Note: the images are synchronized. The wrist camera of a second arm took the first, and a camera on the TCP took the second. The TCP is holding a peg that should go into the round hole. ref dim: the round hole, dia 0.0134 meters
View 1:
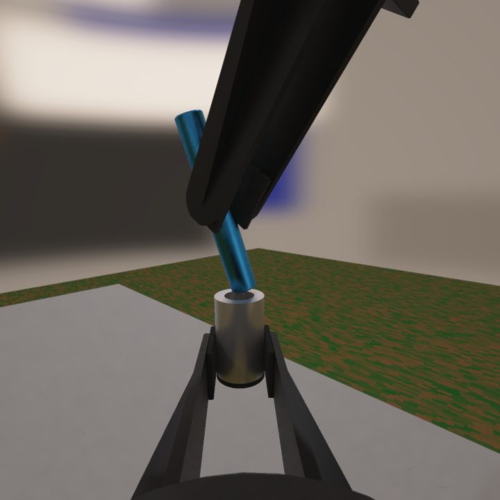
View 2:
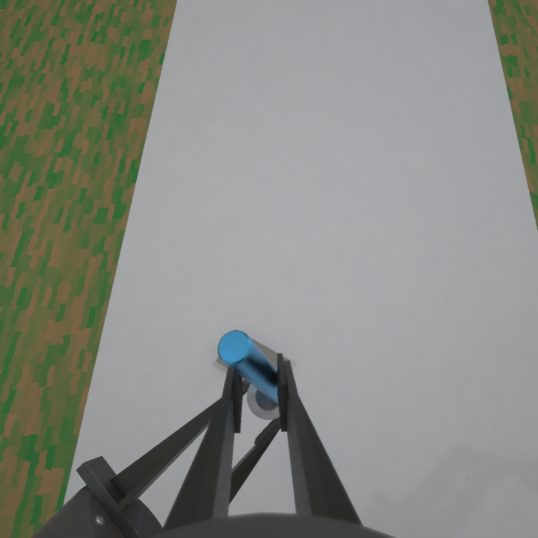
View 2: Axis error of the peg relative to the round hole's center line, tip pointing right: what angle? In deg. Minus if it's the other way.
14

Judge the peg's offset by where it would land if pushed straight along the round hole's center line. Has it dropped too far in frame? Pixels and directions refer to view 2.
No

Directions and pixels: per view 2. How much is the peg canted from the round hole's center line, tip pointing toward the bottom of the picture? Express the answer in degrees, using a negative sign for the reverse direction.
9

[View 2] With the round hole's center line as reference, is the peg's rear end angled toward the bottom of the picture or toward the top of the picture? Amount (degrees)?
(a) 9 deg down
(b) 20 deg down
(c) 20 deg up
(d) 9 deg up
d
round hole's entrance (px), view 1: (239, 295)
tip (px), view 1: (244, 287)
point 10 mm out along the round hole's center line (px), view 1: (238, 273)
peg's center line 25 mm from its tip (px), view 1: (227, 237)
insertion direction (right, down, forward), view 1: [0.01, 0.98, 0.18]
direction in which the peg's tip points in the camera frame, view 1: [0.29, 0.93, 0.25]
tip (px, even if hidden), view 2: (279, 391)
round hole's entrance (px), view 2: (268, 396)
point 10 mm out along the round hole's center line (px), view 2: (268, 396)
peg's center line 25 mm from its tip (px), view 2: (269, 381)
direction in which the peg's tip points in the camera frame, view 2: [0.22, 0.48, 0.85]
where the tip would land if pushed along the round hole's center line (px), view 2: (279, 391)
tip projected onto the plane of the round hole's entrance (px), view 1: (244, 291)

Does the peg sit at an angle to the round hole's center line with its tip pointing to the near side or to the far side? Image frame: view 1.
far side
